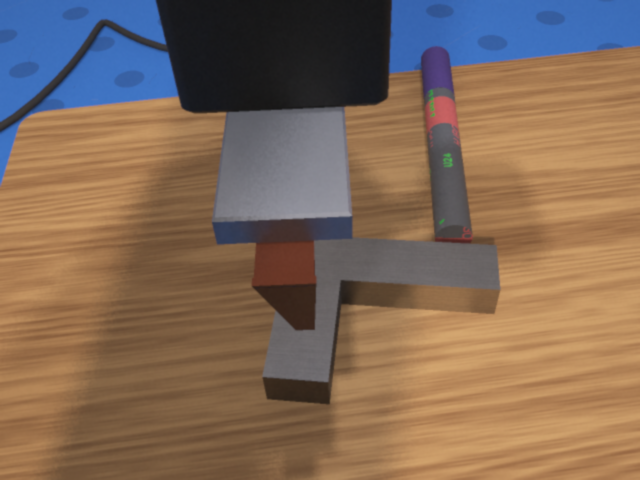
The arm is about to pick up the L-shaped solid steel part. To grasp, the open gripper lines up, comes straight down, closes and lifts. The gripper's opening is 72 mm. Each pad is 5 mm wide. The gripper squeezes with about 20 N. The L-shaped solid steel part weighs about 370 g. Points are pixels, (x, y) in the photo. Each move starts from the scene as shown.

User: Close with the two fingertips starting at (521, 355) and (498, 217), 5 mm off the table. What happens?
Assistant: The fingers miss it, and close on air.

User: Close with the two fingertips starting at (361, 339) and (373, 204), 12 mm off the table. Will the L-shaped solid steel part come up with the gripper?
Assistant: Yes

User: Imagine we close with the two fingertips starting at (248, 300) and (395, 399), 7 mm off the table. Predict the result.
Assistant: It swings in the fingers, since they grip too far from its center of mass.

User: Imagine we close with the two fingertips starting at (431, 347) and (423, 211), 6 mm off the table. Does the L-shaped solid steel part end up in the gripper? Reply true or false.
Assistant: true

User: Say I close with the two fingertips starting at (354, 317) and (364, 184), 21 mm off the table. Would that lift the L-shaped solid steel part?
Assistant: No

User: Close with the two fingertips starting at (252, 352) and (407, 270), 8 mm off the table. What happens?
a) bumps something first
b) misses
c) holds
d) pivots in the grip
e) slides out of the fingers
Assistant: a

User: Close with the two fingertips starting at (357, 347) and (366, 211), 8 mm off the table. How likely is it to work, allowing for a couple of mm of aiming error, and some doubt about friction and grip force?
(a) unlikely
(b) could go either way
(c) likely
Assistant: c

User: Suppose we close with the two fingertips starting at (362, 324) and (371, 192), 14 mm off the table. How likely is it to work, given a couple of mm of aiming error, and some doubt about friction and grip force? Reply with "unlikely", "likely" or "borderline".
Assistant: borderline
